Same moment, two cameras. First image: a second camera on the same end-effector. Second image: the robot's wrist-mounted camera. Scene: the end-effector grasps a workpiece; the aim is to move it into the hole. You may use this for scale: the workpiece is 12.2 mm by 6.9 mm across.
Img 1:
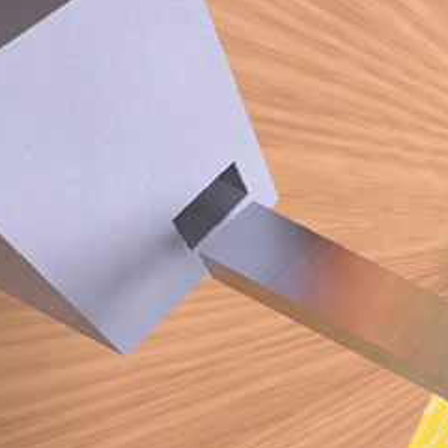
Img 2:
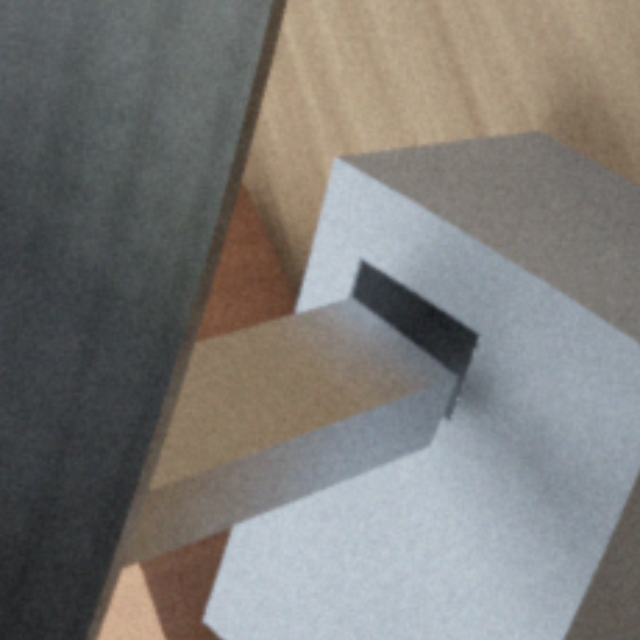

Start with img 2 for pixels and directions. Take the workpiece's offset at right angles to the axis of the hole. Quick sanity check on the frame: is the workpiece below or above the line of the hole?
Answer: Below
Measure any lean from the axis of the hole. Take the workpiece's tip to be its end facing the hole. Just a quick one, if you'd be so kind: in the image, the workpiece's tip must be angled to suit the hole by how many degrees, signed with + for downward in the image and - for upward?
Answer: +2°
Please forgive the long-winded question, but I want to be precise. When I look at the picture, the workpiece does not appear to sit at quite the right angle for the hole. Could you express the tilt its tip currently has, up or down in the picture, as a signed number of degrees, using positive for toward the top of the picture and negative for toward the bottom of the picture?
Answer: +2°
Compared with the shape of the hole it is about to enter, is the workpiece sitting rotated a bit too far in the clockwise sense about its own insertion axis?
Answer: Yes
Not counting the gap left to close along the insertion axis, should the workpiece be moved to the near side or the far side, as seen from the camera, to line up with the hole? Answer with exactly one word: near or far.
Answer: far
